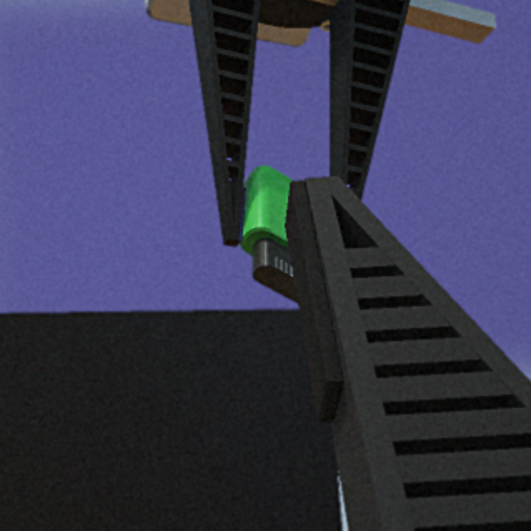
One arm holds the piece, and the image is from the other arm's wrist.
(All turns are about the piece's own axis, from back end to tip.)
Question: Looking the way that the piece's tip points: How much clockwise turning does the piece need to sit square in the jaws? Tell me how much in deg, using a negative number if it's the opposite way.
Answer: 17
